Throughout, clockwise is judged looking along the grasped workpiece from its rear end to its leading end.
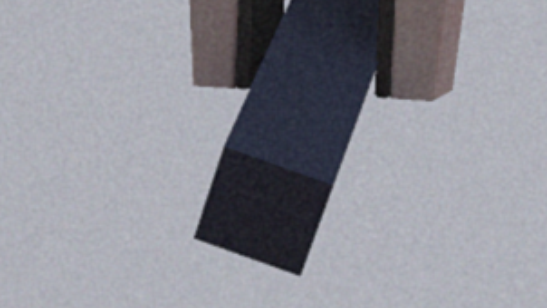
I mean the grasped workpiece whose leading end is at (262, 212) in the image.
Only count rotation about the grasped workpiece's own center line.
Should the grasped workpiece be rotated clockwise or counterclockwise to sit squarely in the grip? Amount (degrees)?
clockwise, 18°

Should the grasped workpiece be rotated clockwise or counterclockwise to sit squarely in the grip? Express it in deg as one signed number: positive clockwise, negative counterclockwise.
18
